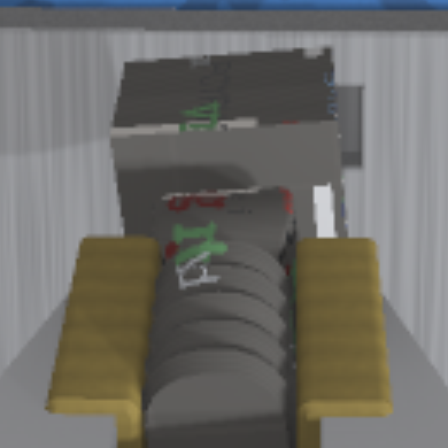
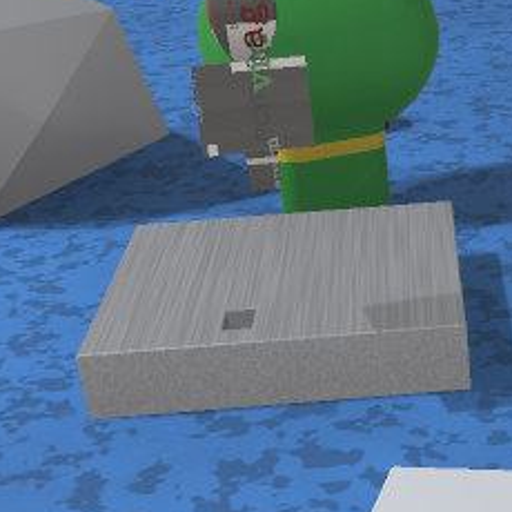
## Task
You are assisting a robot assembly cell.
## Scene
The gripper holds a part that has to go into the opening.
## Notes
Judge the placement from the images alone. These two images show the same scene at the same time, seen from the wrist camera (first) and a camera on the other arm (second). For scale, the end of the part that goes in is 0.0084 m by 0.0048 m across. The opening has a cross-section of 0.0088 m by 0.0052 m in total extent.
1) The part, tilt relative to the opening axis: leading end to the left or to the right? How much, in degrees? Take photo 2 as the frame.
0.7° left

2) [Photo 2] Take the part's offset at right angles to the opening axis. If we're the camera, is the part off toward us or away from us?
toward us

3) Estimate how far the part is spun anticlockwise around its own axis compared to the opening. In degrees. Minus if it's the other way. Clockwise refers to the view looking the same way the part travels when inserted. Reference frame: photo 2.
4.9

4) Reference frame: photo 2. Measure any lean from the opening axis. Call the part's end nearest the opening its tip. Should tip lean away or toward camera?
away

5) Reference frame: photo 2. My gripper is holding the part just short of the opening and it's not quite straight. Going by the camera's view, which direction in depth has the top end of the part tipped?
Away from the camera
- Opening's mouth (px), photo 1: (336,127)
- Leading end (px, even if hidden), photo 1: (240,118)
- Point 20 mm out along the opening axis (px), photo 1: (340,182)
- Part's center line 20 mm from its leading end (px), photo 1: (234,236)
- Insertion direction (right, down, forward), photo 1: [0.02, -0.08, 1.00]
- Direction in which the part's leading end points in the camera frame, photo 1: [0.00, -0.29, 0.96]
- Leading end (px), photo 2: (266,187)
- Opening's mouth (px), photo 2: (239,318)
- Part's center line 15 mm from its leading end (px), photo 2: (253,90)
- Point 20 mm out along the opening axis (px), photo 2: (221,208)
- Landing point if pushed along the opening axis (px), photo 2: (287,331)
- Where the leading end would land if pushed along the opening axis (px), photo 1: (251,57)

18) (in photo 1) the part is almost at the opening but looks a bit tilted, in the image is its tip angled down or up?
its tip is angled up.

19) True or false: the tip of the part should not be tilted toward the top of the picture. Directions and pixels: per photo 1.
True
